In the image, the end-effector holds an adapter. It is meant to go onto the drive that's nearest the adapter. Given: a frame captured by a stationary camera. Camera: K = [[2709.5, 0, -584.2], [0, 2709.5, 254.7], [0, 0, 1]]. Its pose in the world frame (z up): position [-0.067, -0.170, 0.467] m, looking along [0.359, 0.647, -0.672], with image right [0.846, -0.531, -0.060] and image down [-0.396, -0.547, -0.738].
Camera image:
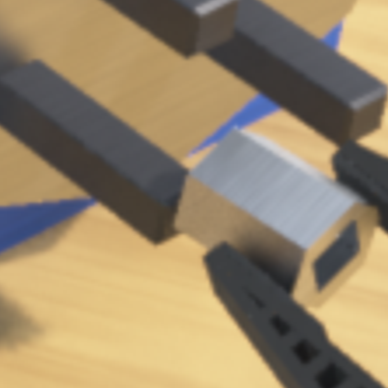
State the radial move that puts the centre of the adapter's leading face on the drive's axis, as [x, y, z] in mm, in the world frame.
[-6.6, 0.0, -7.7]
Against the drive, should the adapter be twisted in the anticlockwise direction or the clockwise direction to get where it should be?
clockwise
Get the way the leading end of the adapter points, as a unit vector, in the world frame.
[-0.08, 1.00, 0.00]
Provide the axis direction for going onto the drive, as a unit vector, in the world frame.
[0.00, 1.00, 0.00]
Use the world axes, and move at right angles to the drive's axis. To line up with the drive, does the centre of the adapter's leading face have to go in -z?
Yes
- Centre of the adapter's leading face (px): (217, 180)
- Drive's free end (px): (183, 216)
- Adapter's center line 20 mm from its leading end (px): (293, 229)
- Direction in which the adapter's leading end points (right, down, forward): [-0.60, -0.52, 0.61]
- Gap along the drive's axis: 0.002 m
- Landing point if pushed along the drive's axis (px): (211, 176)
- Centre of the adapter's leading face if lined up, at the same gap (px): (189, 220)
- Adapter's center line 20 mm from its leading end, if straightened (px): (288, 232)
